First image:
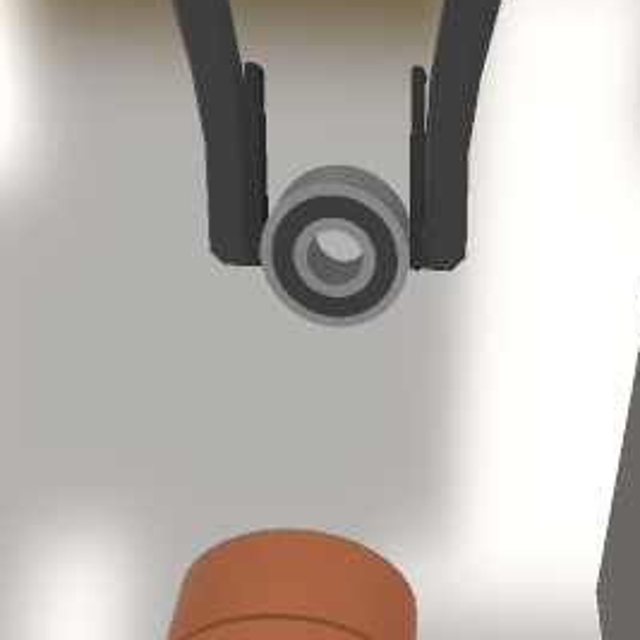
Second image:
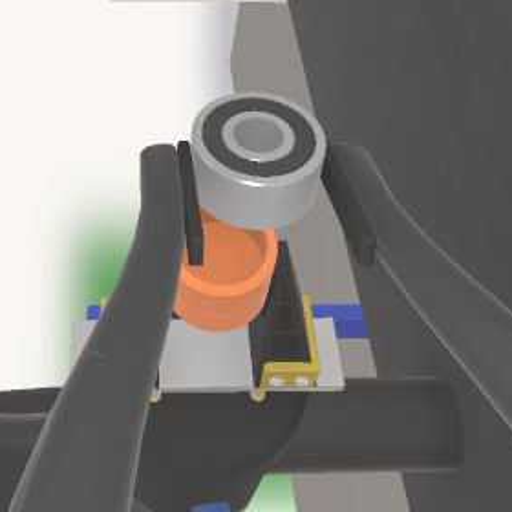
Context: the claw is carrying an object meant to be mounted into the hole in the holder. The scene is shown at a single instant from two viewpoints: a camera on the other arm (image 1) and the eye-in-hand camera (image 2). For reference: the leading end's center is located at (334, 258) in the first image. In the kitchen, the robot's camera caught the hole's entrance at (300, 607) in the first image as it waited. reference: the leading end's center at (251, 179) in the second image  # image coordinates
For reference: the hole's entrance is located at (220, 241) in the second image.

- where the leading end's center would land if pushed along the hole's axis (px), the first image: (291, 513)

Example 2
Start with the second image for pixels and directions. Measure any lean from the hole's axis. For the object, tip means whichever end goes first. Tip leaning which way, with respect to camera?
Toward the camera.
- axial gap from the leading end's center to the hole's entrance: 55.8 mm
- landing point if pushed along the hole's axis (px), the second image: (228, 304)

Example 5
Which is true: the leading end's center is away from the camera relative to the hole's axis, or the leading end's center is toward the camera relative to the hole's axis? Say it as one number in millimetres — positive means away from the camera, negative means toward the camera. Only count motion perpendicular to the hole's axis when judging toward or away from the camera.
-15.7

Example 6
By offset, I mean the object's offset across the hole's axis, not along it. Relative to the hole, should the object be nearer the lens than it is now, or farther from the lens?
Farther
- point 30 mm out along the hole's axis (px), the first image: (323, 446)
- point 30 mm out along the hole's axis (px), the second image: (230, 178)
